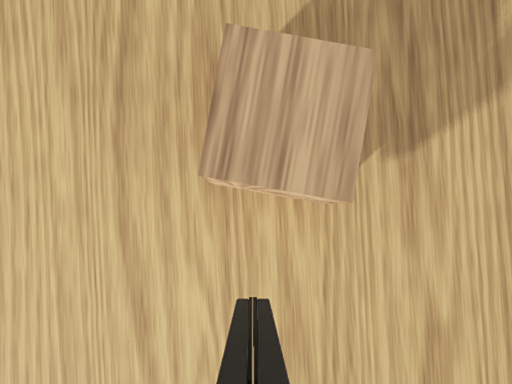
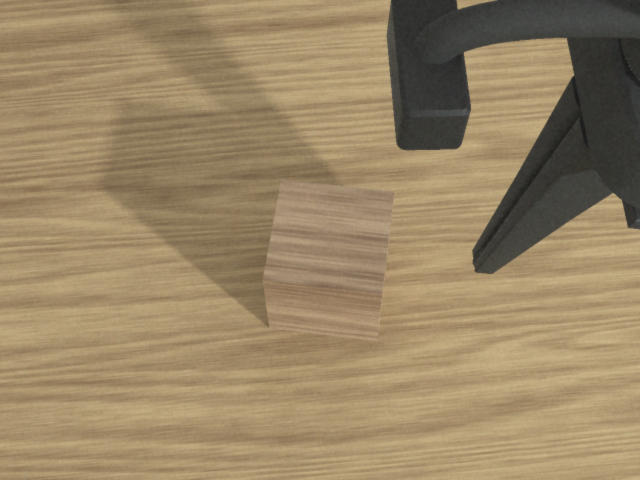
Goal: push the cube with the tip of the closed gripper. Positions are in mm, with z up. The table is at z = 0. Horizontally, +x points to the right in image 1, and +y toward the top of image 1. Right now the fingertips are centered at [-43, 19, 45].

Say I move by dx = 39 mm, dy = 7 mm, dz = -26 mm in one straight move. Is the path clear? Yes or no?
Yes

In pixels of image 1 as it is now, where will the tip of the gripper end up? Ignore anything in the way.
[337, 274]

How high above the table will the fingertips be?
19 mm
